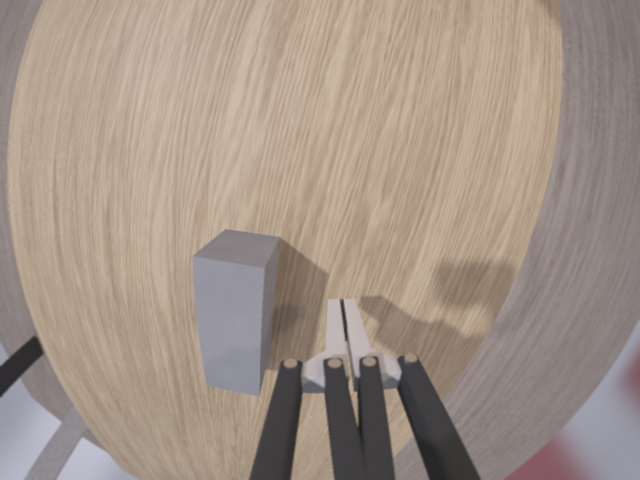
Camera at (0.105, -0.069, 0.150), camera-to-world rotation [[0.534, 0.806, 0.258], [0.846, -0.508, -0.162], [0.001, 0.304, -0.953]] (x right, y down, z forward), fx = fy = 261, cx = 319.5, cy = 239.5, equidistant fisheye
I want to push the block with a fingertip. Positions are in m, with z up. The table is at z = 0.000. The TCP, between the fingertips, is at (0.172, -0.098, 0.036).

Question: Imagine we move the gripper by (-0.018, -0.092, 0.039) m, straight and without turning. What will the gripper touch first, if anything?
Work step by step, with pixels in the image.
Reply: Path of the gripper's tip: (341, 306) to (171, 392)
Height above the table: 0.036 m to 0.075 m
Nothing is in the way.
Answer: Nothing
